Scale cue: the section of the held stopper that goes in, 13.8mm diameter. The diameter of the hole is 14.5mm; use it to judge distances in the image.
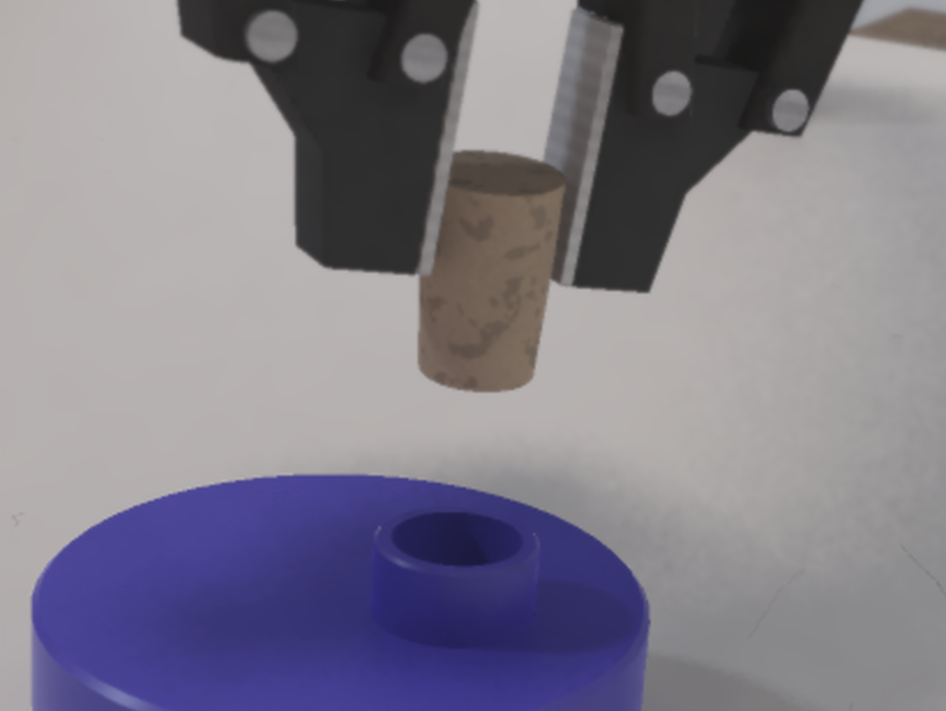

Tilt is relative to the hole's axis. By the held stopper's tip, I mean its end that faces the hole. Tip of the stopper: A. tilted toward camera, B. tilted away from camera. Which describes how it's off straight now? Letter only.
B
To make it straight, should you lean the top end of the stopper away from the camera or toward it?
away
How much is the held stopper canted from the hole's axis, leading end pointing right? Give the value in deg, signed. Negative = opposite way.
-1
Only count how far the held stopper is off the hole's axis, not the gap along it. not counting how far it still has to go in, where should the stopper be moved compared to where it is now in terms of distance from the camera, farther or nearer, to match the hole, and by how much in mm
farther, 1.0 mm
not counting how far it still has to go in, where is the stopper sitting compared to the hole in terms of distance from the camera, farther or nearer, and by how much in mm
nearer, 1.0 mm
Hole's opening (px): (457, 538)
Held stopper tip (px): (476, 368)
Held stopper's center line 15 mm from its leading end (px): (488, 236)
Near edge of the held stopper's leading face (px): (474, 392)
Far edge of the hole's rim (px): (459, 512)
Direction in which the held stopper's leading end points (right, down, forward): [-0.13, 0.92, 0.38]
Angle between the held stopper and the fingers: 9°
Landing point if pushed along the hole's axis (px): (464, 542)
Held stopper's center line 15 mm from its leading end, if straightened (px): (485, 233)
